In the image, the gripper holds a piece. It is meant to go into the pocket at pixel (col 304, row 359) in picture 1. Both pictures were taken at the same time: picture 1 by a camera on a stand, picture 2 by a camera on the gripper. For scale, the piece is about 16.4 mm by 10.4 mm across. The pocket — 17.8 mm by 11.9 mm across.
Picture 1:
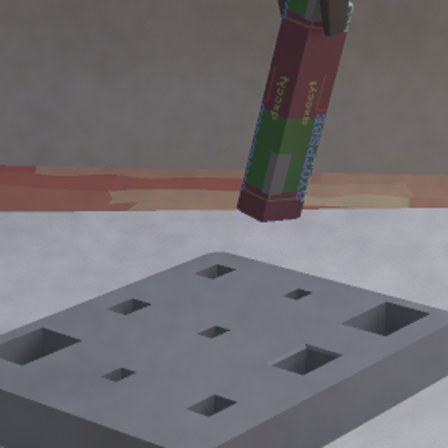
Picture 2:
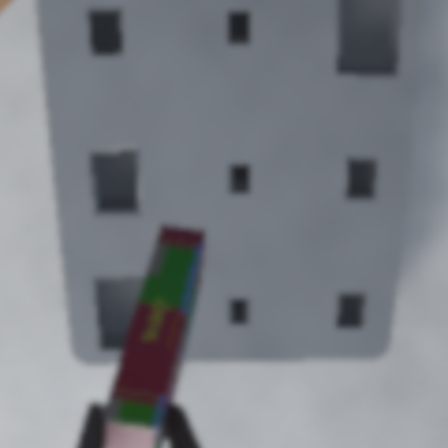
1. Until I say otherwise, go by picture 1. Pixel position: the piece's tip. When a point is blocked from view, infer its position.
[267, 215]
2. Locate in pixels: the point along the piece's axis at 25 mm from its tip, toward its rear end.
[288, 132]
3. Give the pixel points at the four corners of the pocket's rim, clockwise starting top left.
[269, 363], [306, 345], [339, 355], [302, 373]
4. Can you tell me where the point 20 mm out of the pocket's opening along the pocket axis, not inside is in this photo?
[305, 294]
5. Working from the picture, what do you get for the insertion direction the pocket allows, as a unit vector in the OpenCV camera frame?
[-0.02, 0.94, 0.35]
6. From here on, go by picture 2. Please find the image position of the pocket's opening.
[116, 182]
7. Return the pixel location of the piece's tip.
[181, 254]
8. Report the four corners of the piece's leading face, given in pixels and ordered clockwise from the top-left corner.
[165, 226], [202, 231], [197, 281], [162, 276]
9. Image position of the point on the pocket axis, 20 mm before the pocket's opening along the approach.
[112, 210]
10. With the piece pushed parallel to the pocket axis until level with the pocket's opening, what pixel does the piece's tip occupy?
[179, 193]
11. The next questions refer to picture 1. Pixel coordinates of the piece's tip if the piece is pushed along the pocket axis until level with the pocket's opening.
[266, 341]
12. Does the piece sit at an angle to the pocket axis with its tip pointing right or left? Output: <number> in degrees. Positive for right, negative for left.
-13
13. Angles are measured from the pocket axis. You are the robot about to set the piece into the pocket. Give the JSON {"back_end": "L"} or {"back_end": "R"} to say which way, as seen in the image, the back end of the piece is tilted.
{"back_end": "R"}
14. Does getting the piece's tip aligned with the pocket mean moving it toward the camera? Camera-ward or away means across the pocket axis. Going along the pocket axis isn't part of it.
Yes
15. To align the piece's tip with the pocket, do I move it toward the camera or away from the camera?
Toward
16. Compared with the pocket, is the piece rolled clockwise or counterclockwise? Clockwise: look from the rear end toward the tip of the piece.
Clockwise
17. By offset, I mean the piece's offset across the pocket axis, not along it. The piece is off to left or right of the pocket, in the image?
Left
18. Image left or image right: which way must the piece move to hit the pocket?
Image right
